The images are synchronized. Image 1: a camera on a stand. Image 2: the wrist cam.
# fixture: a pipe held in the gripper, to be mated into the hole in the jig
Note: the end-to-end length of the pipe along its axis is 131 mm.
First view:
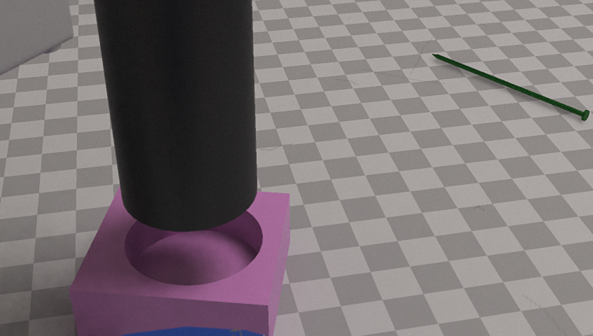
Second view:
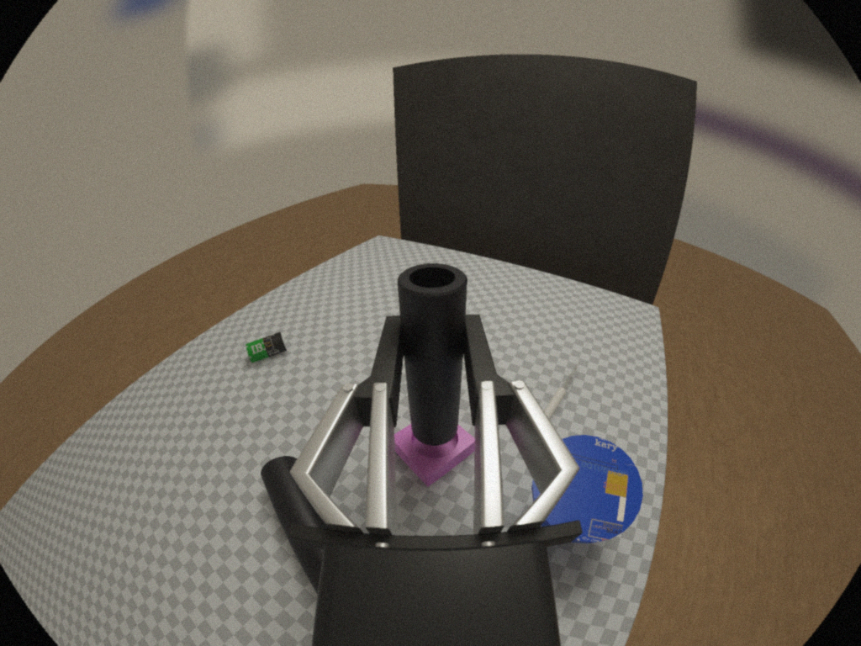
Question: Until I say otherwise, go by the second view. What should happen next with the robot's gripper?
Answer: It's lined up and straight, so guide it straight in.
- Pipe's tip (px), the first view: (190, 189)
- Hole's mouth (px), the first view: (194, 238)
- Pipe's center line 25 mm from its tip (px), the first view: (183, 111)
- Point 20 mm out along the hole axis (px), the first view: (189, 181)
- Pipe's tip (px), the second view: (434, 426)
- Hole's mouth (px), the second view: (434, 438)
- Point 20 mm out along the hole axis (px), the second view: (434, 424)
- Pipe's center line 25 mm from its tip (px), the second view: (434, 407)
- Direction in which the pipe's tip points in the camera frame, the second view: [0.02, 0.82, 0.58]
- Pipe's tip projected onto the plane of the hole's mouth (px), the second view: (434, 438)
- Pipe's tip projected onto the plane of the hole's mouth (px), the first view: (194, 238)
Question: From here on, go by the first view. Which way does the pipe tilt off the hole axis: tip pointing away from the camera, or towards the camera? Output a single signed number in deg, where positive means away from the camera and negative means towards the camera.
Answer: 0
